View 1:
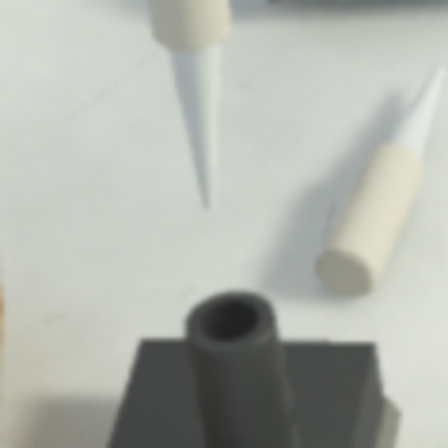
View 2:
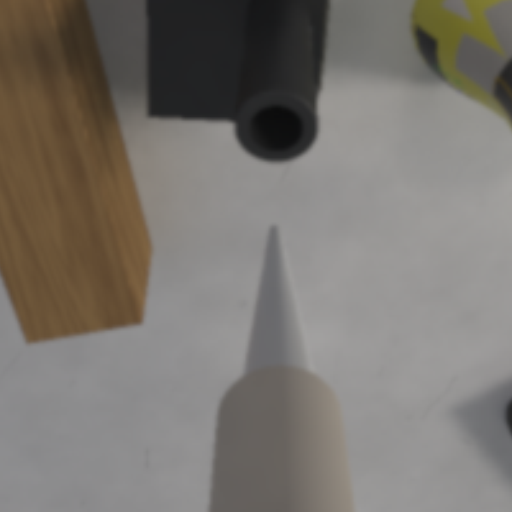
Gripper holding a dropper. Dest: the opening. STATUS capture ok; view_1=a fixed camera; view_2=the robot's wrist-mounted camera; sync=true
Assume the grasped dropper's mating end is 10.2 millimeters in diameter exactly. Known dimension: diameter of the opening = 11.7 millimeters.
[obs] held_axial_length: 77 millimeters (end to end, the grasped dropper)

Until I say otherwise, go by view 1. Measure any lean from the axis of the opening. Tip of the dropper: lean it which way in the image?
Right
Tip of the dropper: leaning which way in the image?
Left
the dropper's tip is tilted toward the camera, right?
yes
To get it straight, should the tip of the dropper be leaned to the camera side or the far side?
Lean it 10° to the far side.
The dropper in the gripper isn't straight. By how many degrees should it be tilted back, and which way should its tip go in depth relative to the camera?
10°, tip away from the camera
